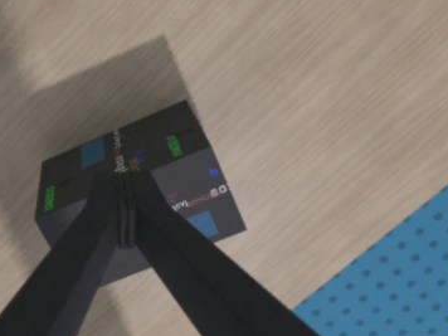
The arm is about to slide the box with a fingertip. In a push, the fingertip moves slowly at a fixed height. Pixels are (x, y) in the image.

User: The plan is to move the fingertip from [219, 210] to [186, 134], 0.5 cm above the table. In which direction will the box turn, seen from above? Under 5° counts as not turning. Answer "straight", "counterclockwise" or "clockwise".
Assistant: counterclockwise
